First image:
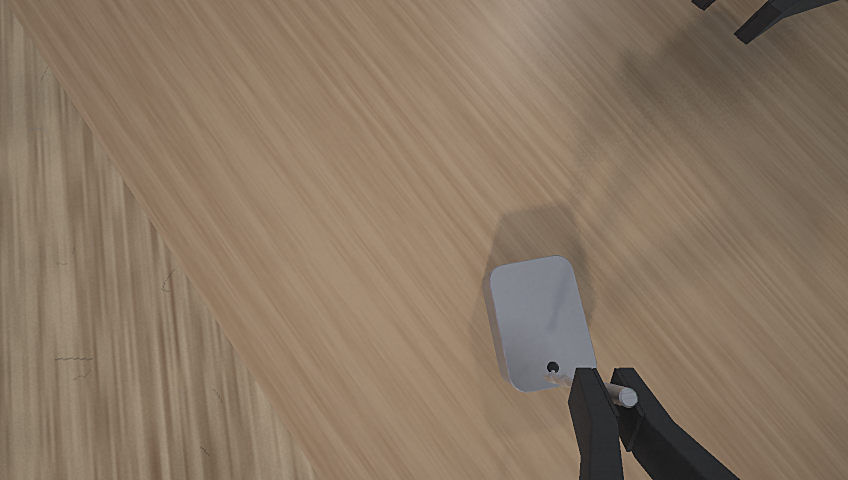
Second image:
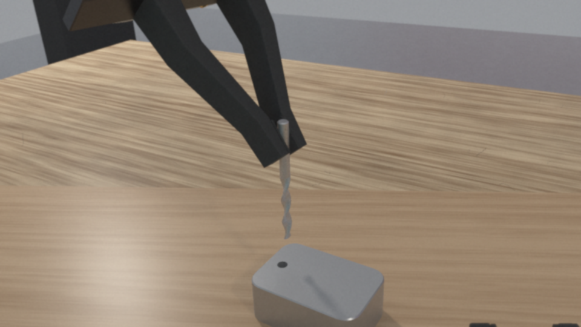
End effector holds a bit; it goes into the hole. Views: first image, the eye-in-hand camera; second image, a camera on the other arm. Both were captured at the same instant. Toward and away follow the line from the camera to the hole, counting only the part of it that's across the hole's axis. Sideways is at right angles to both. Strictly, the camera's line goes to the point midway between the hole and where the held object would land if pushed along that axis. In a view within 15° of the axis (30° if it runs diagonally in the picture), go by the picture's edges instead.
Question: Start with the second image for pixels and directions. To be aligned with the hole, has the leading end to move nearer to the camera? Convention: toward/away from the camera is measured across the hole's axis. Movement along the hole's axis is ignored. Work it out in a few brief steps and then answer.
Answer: The second image: leading end at (287, 236), hole at (282, 264)
The first image: leading end at (548, 375), hole at (553, 367)
Let g be the gap along the axis, d the offset away from the second image's camera, and s the offset to the right in the second image
s ≈ 3.0 mm
In the second image it looks 12.4 mm out along the axis: 0.8 g + 0.6 d = 12.4
In the first image it looks 3.3 mm across the axis (down is positive): 0.9 d - 0.44 s = 3.3
Solving: g = 11.6 mm, d = 5.1 mm
So: yes
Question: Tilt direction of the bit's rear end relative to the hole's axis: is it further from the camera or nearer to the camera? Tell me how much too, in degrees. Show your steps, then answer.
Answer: If it were straight, the bit would be seen about 56° from end-on
It's seen about 53° from end-on
Its rear end leans 56 - 53 = 3° nearer to the camera, so its leading end points further from the camera
So: nearer, 3 degrees
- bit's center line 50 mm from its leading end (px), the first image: (612, 393)
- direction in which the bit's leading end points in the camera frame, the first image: [-0.04, 0.22, 0.97]
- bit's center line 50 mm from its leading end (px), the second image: (283, 139)
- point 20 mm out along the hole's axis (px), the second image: (280, 228)
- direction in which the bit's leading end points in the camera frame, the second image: [0.03, 0.88, 0.48]
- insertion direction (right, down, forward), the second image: [0.04, 0.90, 0.44]
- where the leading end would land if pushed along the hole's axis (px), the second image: (288, 257)
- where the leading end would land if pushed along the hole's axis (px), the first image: (539, 371)
